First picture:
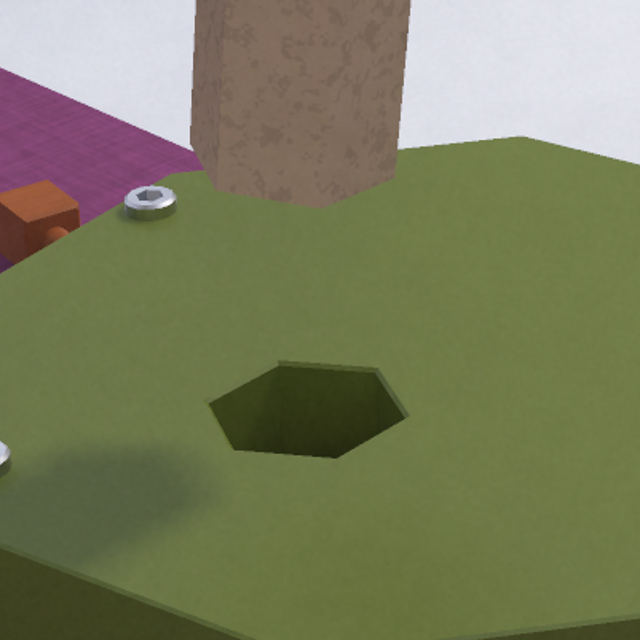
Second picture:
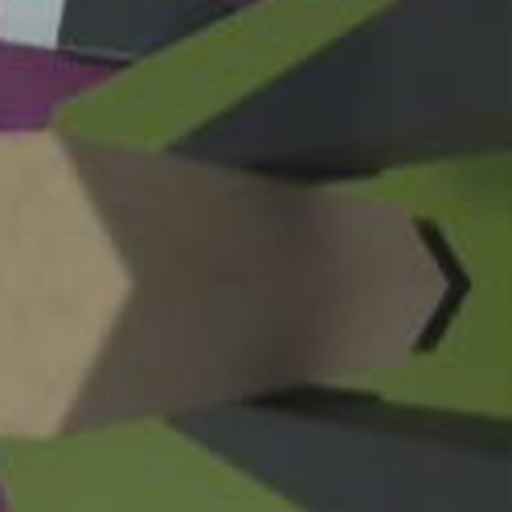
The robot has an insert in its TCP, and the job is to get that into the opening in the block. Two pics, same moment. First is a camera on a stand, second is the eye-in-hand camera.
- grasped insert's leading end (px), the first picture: [291, 160]
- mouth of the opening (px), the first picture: [305, 407]
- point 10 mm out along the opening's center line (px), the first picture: [301, 324]
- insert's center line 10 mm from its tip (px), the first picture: [297, 68]
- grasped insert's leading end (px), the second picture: [359, 285]
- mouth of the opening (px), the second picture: [393, 284]
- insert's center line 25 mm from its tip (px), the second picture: [290, 284]
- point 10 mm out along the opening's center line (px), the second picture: [382, 284]
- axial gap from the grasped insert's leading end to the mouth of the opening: 28.7 mm
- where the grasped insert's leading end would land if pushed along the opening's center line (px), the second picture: [393, 285]
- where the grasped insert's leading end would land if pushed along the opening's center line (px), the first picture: [305, 407]
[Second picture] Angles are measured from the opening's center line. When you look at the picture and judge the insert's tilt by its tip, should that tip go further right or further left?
The tip should go further left.
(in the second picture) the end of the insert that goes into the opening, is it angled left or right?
right
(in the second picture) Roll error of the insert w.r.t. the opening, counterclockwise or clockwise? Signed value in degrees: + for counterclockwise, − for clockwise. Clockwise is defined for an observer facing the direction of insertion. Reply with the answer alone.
0
